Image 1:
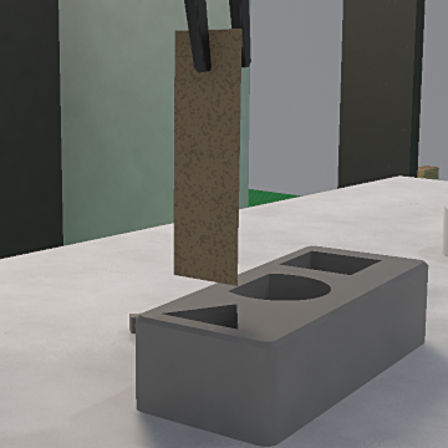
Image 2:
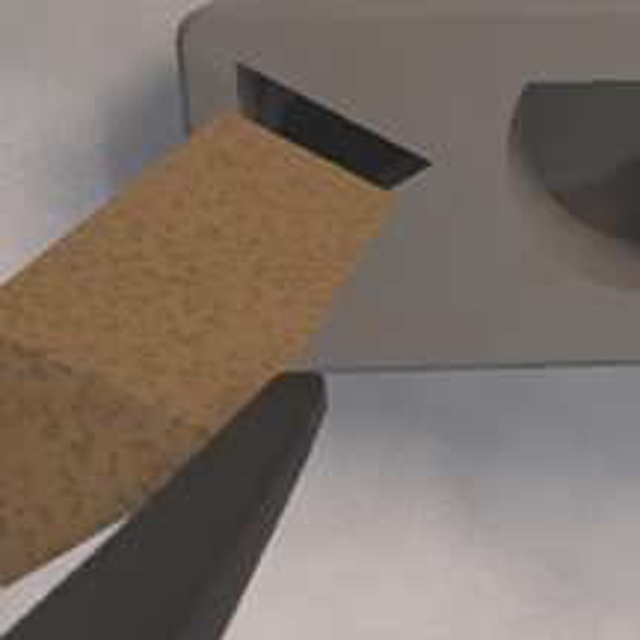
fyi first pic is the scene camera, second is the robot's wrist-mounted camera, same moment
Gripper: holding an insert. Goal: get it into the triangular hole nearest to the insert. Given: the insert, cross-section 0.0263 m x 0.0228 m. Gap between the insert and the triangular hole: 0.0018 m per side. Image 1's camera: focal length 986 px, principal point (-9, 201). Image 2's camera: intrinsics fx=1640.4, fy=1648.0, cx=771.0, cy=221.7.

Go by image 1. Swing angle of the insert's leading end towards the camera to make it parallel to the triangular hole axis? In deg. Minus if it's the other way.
0
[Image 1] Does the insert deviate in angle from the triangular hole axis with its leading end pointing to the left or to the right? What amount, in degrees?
0°
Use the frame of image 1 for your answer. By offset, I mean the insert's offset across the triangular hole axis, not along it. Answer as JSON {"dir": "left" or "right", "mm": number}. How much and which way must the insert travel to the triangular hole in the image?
{"dir": "left", "mm": 1.4}
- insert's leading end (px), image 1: (215, 276)
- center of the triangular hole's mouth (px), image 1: (211, 315)
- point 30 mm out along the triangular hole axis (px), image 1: (212, 235)
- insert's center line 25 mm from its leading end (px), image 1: (216, 209)
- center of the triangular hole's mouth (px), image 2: (307, 166)
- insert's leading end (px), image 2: (289, 199)
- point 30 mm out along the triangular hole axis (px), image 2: (259, 218)
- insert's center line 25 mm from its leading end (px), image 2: (246, 250)
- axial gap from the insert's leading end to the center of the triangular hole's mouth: 15.0 mm
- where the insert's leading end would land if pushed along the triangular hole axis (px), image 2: (312, 174)
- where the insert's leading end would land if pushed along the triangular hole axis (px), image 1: (215, 315)
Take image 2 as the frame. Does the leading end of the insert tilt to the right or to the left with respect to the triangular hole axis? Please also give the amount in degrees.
0°
